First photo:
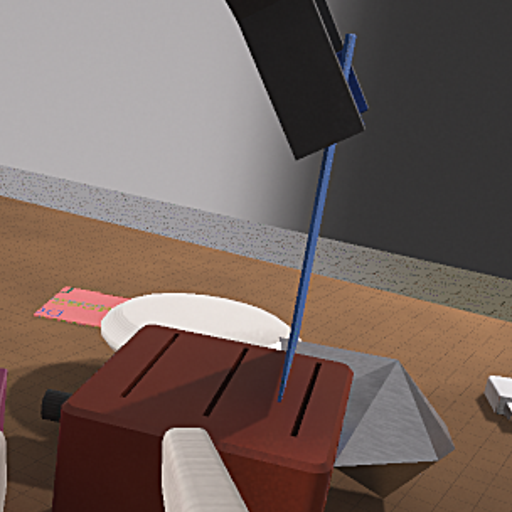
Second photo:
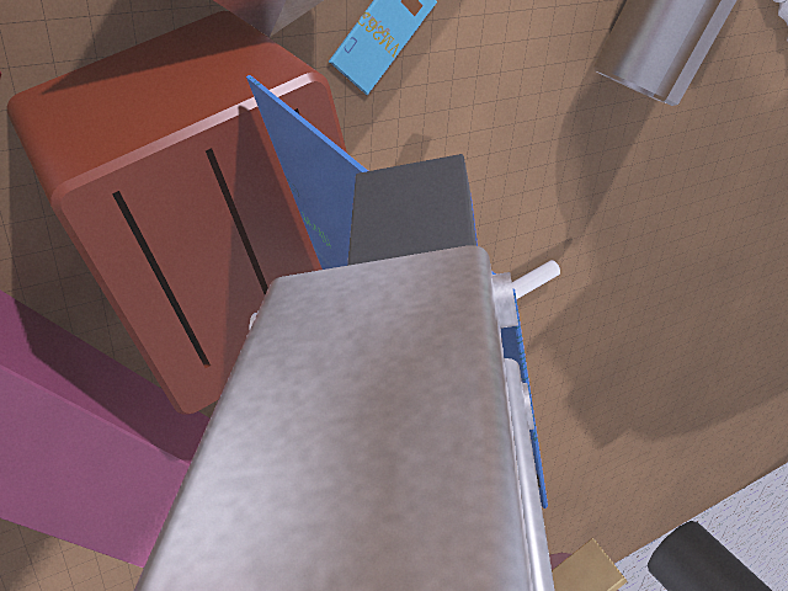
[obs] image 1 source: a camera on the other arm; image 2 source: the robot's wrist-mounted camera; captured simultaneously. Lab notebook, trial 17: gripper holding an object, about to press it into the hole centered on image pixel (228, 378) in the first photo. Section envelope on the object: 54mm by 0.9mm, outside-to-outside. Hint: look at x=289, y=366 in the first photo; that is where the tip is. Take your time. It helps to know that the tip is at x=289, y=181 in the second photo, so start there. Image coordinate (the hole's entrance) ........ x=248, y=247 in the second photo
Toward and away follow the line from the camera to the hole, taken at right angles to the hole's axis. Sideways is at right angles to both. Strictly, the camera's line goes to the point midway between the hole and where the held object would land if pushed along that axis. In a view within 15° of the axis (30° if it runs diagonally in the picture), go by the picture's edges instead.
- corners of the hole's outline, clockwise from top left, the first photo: x=243, y=348, x=248, y=349, x=209, y=415, x=202, y=414
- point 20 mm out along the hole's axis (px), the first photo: x=239, y=307
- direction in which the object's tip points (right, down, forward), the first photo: [-0.10, 0.93, 0.35]
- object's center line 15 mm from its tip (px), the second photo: x=318, y=210
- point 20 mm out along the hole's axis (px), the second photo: x=283, y=290
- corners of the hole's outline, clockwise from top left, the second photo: x=206, y=154, x=213, y=150, x=282, y=323, x=277, y=326
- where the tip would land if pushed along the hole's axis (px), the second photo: x=285, y=177
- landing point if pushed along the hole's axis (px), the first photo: x=287, y=374

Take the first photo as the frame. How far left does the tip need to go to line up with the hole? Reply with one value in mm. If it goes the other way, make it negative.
15.3

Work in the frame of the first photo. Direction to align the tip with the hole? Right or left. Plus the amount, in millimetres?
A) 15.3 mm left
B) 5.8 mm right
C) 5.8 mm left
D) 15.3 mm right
A

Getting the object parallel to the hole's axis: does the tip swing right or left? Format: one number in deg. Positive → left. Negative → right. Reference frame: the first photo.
0

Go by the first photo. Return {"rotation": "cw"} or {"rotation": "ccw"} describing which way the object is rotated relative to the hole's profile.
{"rotation": "ccw"}

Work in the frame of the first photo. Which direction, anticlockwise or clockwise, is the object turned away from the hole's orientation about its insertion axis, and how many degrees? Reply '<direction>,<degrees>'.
anticlockwise,3

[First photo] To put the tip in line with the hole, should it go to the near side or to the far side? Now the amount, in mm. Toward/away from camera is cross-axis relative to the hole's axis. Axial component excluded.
11.2 mm to the near side
